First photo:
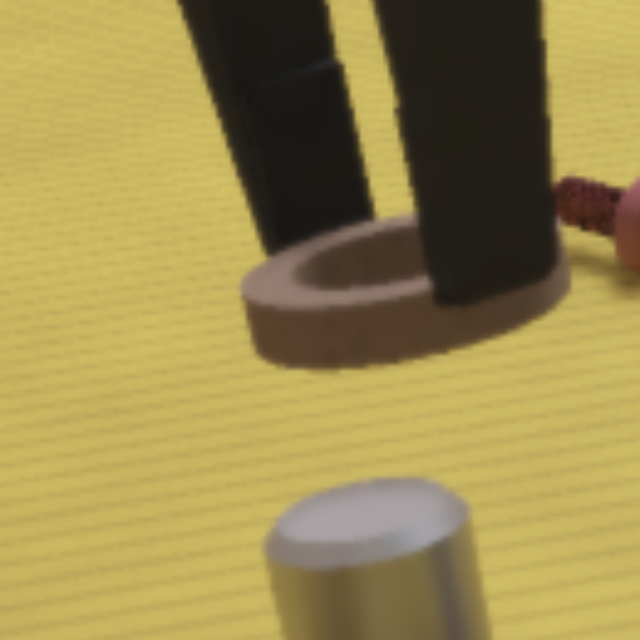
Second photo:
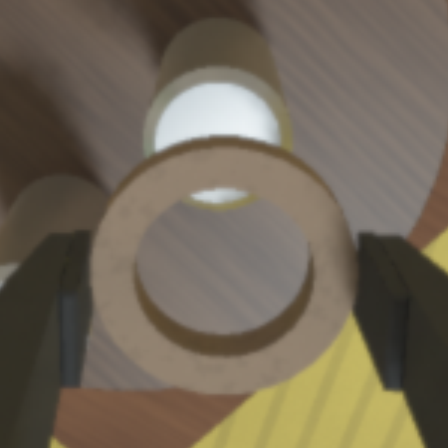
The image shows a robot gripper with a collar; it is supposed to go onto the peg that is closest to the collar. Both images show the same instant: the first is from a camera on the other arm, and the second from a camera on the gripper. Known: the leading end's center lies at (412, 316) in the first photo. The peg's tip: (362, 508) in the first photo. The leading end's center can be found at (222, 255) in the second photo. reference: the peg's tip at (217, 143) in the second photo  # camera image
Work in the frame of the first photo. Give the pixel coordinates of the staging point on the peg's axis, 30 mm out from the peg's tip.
(306, 230)
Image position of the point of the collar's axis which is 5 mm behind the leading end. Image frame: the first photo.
(403, 269)
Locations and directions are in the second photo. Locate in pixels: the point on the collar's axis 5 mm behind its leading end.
(223, 270)
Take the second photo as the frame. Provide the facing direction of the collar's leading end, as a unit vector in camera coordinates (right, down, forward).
[0.06, -0.26, 0.96]
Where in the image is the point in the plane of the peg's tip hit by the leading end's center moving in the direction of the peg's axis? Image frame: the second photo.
(221, 209)
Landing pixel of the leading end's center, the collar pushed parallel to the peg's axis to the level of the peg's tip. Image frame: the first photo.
(442, 477)
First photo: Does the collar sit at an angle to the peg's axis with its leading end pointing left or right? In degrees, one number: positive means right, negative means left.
1
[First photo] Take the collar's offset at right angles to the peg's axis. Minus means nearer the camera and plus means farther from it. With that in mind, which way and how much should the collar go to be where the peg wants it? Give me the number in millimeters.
-5.1 mm
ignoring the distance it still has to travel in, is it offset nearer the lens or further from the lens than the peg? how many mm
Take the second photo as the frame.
further from the lens, 10.5 mm
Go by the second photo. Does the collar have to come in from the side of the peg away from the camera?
Yes
